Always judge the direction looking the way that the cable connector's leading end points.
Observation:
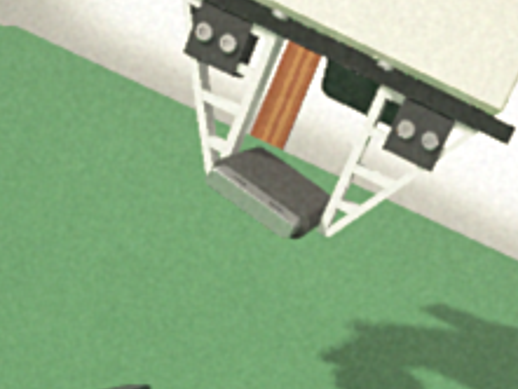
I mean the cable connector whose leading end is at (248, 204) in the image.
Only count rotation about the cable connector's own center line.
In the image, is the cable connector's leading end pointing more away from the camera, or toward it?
Toward
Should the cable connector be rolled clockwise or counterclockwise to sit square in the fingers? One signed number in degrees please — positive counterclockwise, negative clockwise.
-9
